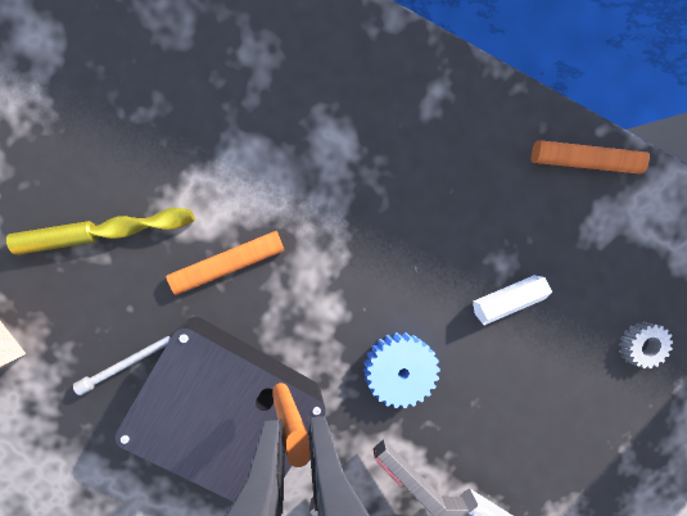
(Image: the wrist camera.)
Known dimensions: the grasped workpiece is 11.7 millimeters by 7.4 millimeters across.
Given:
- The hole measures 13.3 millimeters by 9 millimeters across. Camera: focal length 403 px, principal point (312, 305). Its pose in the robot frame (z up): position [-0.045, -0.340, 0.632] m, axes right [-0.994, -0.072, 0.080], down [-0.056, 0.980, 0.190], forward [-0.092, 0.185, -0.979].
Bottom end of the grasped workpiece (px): (281, 395)
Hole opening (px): (266, 399)
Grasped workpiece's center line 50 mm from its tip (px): (293, 433)
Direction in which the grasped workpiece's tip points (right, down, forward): [-0.16, -0.04, 0.99]
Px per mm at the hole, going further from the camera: 1.8
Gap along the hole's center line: 21 mm
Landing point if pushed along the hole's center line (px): (280, 378)
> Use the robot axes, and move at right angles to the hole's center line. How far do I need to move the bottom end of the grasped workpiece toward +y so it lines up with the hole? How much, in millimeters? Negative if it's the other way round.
+12
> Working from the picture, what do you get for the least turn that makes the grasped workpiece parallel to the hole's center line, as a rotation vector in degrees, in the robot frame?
[-9, 4, 0]
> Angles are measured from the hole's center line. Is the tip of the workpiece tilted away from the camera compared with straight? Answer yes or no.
yes
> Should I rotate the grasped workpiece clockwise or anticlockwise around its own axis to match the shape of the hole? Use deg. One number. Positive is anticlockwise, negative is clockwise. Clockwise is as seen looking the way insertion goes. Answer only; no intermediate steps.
-35
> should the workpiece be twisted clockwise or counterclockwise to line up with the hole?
clockwise
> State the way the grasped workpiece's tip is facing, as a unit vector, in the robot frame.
[0.07, 0.15, -0.99]
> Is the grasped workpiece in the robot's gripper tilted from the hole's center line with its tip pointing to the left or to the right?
Left
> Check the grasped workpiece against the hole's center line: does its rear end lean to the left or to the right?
Right
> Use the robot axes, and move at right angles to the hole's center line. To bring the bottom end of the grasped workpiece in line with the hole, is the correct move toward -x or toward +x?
+x
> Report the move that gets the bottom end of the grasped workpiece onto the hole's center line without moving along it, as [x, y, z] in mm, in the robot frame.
[7.0, 11.8, 0.0]
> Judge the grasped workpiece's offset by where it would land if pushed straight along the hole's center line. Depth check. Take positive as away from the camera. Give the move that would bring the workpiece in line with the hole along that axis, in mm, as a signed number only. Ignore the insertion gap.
+12
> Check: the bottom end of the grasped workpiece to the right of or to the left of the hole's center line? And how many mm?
Right, 7 mm
